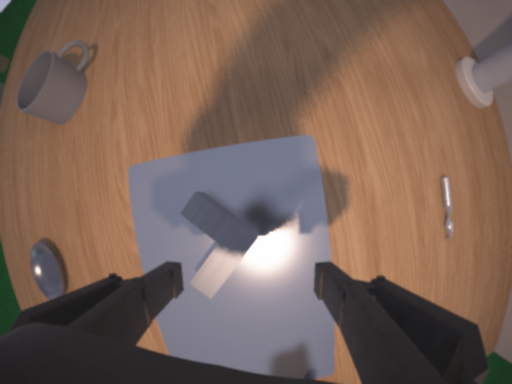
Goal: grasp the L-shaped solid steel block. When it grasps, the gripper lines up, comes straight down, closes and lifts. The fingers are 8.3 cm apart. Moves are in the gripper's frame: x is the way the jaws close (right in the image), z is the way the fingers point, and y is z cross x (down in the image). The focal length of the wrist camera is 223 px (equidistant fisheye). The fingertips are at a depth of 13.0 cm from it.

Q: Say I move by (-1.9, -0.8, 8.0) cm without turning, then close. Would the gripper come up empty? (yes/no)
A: no

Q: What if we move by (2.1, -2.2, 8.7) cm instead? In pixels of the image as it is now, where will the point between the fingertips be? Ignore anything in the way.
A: (273, 225)

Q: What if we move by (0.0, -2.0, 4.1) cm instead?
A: (249, 236)
